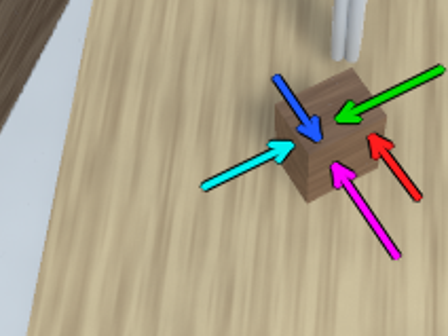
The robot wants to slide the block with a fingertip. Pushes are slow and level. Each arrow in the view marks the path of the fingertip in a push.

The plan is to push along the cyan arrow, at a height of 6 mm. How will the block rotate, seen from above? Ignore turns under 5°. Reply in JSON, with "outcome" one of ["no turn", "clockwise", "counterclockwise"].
{"outcome": "clockwise"}
